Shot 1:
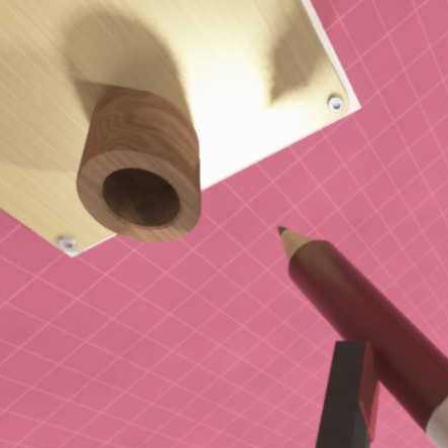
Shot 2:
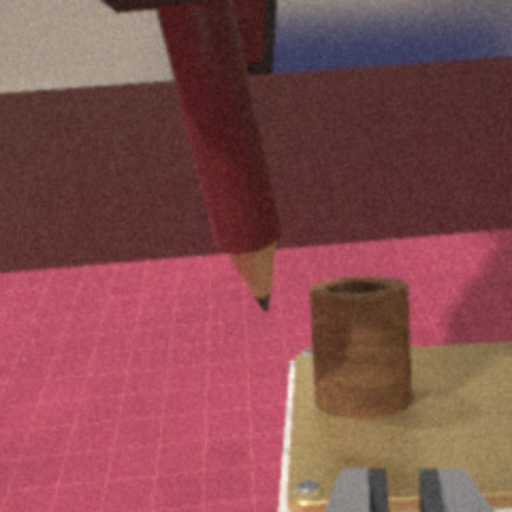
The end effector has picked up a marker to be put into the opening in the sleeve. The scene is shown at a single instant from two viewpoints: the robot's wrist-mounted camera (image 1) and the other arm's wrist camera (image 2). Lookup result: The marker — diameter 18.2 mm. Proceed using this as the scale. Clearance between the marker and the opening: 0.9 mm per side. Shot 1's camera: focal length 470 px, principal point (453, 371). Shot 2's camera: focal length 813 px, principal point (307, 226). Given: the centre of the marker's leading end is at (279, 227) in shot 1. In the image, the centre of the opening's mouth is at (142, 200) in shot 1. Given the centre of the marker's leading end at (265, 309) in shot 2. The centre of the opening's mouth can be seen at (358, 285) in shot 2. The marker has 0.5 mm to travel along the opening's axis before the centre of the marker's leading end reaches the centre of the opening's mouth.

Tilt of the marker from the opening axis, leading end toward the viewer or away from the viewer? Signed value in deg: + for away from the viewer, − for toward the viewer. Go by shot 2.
20

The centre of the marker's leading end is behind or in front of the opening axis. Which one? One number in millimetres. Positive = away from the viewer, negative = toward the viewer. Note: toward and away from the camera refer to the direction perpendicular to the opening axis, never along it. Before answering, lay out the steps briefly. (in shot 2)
Shot 2: leading end at (265, 309), opening at (358, 285)
Shot 1: leading end at (279, 227), opening at (142, 200)
Let g be the gap along the axis, d the offset away from shot 2's camera, and s the offset to the right in shot 2
s ≈ -28.5 mm
In shot 2 it looks -5.7 mm out along the axis: 0.98 g + 0.21 d + 0.01 s = -5.7
In shot 1 it looks 40.1 mm across the axis (right is positive): -0.66 d - 0.75 s = 40.1
Solving: g = 0.6 mm, d = -28.4 mm
Answer: -28.4

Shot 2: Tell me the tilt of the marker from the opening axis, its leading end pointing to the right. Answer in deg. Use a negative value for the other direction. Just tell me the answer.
7
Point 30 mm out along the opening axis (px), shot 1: (135, 263)
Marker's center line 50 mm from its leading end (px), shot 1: (357, 310)
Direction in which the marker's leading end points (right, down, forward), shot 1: [-0.63, -0.63, 0.44]
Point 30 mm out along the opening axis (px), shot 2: (354, 193)
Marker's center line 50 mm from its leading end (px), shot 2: (228, 150)
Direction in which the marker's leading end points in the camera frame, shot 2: [0.17, 0.87, 0.46]
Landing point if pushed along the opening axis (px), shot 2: (265, 311)
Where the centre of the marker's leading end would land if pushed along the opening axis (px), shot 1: (279, 227)
